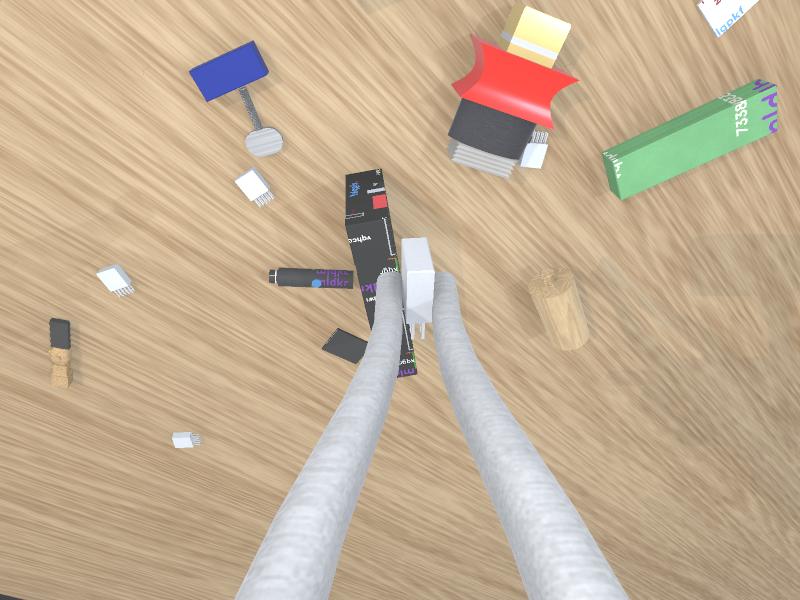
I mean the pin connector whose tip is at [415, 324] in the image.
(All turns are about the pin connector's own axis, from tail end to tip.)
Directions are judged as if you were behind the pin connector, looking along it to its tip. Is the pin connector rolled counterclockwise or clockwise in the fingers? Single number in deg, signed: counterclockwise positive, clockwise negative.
5
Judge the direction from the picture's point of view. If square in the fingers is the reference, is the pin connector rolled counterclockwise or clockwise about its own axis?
Counterclockwise
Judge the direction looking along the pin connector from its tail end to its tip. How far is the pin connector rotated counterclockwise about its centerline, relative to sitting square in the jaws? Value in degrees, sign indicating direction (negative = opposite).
5
